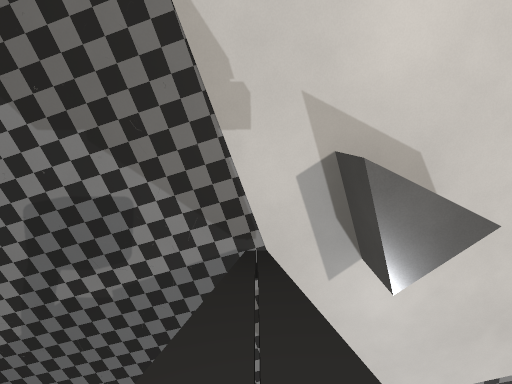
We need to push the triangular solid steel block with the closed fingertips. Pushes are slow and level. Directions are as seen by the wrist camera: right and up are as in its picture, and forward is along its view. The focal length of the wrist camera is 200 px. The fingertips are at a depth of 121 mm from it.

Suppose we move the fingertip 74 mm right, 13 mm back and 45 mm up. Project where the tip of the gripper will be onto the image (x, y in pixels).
[393, 177]

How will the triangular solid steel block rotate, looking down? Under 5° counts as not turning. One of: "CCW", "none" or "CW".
CW
